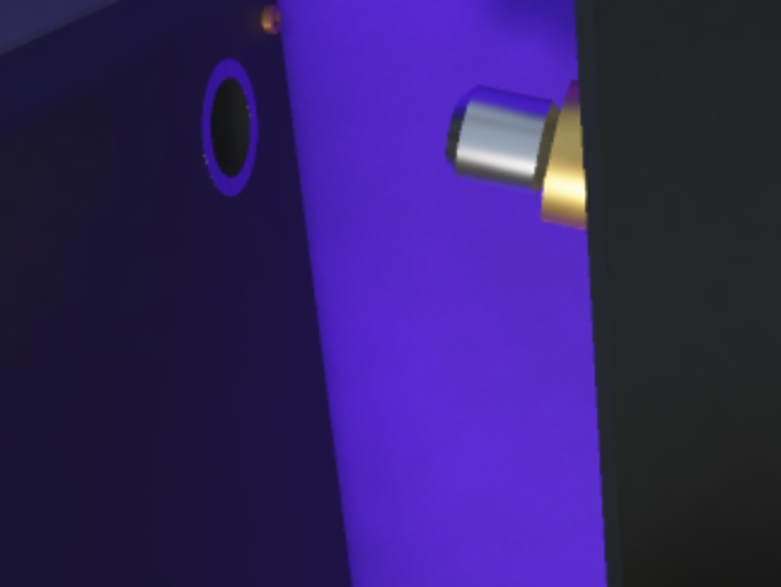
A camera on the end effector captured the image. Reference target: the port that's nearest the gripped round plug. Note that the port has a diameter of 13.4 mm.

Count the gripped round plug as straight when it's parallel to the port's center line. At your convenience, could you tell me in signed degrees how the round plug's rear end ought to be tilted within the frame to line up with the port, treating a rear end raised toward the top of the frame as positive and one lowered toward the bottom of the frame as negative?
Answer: +13°

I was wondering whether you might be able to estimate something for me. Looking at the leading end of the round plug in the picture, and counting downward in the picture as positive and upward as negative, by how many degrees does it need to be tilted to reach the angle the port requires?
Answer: +13°

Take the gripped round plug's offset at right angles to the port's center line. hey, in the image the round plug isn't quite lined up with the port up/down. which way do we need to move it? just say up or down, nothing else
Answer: up

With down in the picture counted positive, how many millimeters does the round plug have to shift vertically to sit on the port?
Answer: -0.9 mm
